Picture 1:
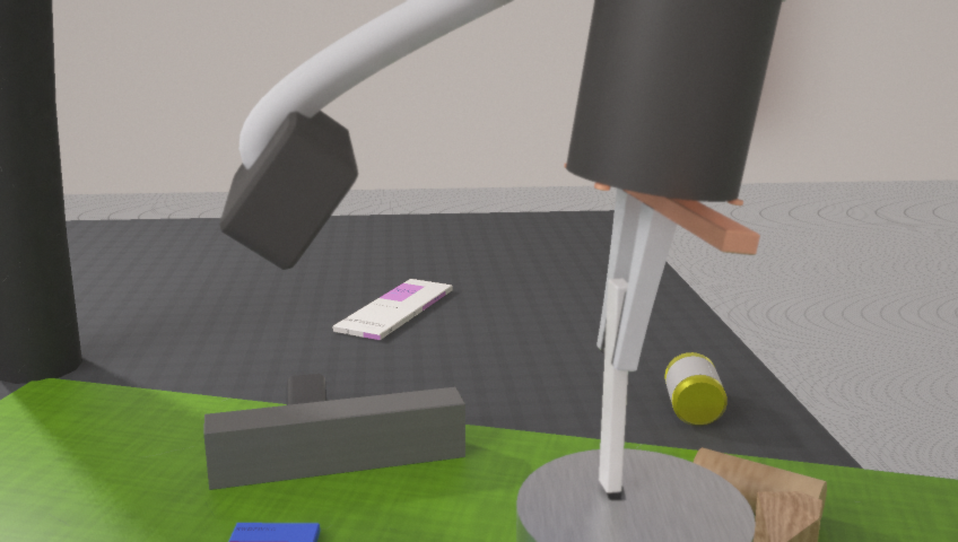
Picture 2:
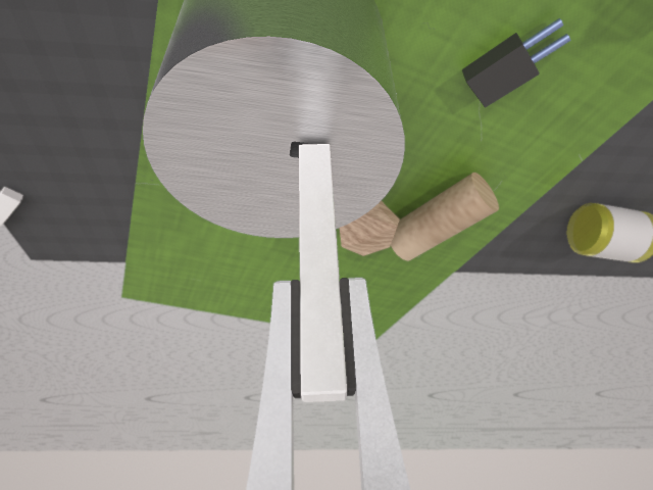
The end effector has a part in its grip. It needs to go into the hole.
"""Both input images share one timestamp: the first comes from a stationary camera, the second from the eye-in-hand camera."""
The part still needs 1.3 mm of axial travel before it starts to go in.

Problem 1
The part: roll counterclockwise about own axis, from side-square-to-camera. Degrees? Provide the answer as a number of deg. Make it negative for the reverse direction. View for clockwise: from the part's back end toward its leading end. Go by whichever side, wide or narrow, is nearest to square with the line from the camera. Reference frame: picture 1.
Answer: 20
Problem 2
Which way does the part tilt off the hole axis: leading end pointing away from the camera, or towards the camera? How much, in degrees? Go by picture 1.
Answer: Towards, 1 deg
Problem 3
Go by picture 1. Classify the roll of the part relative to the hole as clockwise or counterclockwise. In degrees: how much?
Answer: Counterclockwise, 10 deg
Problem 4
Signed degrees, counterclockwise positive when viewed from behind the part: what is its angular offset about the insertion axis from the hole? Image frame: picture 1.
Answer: +10
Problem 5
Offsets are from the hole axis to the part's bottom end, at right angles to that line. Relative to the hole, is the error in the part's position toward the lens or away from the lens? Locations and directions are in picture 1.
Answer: Away from the lens
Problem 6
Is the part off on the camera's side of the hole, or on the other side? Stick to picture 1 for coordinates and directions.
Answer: the other side
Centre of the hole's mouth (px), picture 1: (615, 492)
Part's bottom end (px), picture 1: (610, 486)
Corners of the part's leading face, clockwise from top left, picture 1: (600, 480), (612, 479), (620, 491), (607, 492)
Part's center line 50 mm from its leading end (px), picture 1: (616, 357)
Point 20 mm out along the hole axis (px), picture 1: (618, 442)
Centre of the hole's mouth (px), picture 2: (306, 151)
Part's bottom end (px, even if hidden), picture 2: (314, 150)
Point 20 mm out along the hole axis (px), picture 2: (306, 197)
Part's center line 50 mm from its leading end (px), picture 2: (319, 286)
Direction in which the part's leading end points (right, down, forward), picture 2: [-0.04, -0.80, 0.60]
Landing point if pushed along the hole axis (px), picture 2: (314, 147)
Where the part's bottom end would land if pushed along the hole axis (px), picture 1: (609, 489)
